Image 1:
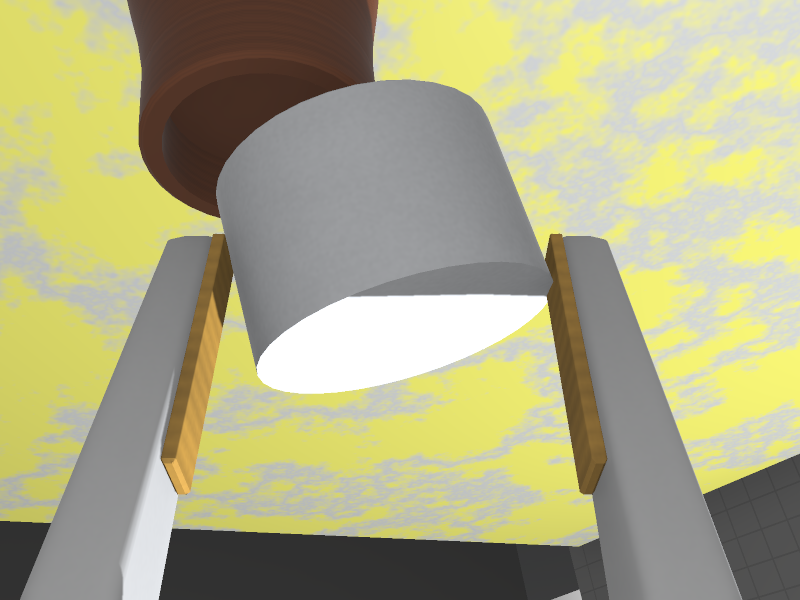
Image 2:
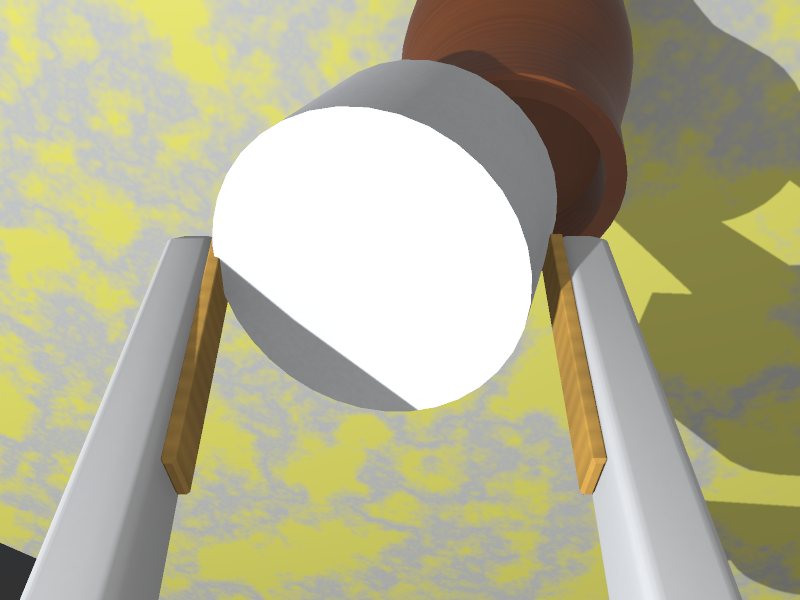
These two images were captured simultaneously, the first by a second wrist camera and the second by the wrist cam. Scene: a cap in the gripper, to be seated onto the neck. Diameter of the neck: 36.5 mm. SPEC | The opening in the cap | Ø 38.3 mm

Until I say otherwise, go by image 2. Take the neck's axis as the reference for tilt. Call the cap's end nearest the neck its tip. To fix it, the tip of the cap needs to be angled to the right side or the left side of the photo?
It needs to be angled to the left side.
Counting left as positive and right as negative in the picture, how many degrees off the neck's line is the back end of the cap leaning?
9°
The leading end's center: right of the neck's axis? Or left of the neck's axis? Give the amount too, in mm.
left, 13.3 mm
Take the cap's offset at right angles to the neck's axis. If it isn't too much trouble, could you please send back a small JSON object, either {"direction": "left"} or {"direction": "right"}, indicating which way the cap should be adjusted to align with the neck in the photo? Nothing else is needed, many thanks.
{"direction": "right"}
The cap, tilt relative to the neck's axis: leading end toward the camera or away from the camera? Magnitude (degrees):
away, 10 degrees
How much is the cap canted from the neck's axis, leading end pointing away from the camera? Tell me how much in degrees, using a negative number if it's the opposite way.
10
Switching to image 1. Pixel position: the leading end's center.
[356, 172]
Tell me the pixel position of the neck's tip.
[265, 151]
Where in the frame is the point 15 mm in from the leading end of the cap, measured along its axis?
[384, 260]
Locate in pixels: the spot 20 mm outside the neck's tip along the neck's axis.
[271, 257]
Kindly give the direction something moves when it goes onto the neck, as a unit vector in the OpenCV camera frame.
[-0.14, -0.84, 0.53]
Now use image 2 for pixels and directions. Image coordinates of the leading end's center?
[420, 198]
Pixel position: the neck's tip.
[507, 185]
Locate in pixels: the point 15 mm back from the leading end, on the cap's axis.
[391, 236]
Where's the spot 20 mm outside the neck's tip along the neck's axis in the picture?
[503, 260]
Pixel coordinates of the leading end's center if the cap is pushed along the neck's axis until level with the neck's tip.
[424, 178]
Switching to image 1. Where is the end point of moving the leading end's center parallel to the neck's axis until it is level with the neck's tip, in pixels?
[352, 143]
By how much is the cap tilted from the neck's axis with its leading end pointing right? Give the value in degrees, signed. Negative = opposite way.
-9
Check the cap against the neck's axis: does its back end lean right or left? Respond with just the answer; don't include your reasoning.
right
